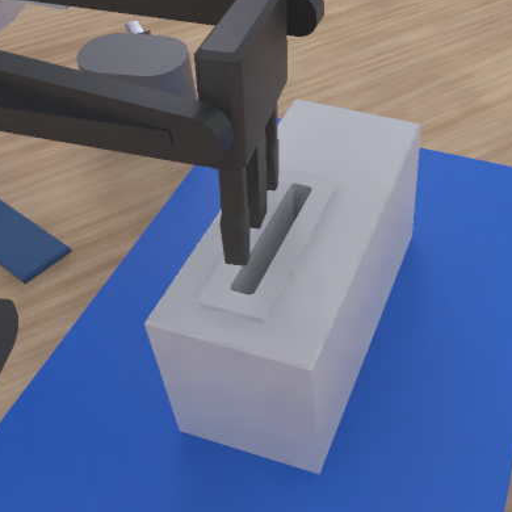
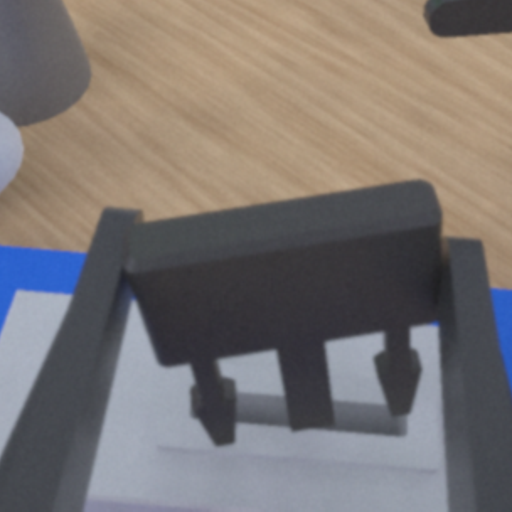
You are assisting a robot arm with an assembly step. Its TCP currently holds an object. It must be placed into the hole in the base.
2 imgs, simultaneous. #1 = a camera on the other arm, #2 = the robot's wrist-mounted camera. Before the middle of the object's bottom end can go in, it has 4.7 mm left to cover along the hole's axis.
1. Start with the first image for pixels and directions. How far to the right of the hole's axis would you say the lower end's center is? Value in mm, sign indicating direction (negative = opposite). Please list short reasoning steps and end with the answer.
Lower end at (253, 220), hole at (273, 235)
Gap along the axis ≈ 4.7 mm
Pushed straight in, it lands at (255, 236)
Its miss has a component of 18.1 px left
Scale that way ≈ 5.05 px/mm
Offset = 18.1 / 5.05 = 3.6 mm
Answer: -3.6

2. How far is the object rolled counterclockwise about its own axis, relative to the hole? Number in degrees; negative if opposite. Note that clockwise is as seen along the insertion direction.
11

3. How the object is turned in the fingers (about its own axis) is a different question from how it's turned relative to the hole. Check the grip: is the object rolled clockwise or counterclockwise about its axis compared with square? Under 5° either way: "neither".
counterclockwise

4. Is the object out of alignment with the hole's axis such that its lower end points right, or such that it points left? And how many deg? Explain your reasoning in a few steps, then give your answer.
Lower end at (253, 220)
30 mm back along its center line: (247, 78)
If it were straight, that would be at (236, 90)
The difference has a component of 13.2 px right
At about 6.02 px/mm, that's 13.2 / 6.02 = 2.2 mm
Its tail end leans asin(2.2 / 30) = 4° that way, so its lower end points left
Answer: left, 4°

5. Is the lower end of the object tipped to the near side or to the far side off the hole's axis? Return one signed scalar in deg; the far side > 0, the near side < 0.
-8

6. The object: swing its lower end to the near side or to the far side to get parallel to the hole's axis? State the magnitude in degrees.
far side, 8°

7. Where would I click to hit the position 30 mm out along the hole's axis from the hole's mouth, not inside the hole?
(260, 112)

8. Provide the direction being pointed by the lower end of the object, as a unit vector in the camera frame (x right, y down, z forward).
[-0.06, 0.80, 0.60]

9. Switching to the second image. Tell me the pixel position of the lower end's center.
(311, 417)

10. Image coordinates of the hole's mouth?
(299, 412)

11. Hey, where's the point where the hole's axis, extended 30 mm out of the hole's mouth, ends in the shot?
(314, 287)

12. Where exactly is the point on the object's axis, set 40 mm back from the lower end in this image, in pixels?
(282, 228)

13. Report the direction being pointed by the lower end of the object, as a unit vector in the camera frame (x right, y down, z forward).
[0.09, 0.75, 0.66]

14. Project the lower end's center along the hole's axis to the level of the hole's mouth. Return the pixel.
(309, 433)

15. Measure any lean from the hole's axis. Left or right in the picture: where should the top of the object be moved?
Right

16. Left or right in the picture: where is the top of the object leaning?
Left
